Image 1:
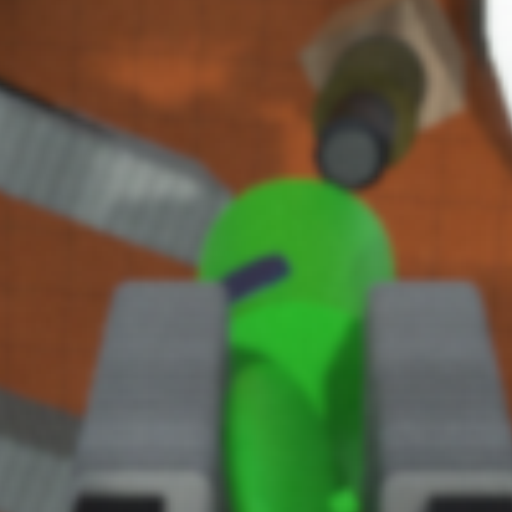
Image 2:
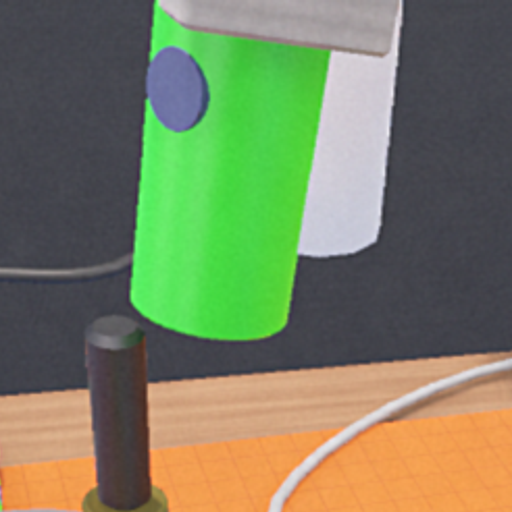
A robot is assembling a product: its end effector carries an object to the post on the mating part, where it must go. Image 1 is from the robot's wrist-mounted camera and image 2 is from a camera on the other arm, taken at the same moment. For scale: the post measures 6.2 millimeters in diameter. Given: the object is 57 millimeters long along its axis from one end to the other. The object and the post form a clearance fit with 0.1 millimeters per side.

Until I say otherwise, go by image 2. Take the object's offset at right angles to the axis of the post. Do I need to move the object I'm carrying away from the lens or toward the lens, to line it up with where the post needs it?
I need to move it away from the lens.
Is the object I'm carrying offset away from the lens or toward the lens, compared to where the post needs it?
It's offset toward the lens.
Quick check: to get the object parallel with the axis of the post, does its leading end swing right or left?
right
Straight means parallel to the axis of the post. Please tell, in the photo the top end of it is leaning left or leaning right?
right
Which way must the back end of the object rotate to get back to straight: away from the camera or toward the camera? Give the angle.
Toward the camera, 7°
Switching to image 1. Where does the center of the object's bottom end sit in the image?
[296, 270]
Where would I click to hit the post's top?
[350, 157]
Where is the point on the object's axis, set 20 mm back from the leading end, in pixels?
[296, 366]
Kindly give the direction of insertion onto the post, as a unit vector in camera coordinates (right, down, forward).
[0.08, -0.27, 0.96]
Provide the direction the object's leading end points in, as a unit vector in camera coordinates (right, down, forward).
[0.00, -0.41, 0.91]
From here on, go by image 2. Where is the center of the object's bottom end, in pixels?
[209, 309]
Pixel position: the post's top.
[114, 326]
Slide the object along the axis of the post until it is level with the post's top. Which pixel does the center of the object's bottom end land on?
[209, 335]
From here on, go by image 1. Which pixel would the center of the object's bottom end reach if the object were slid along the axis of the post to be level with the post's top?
[299, 263]
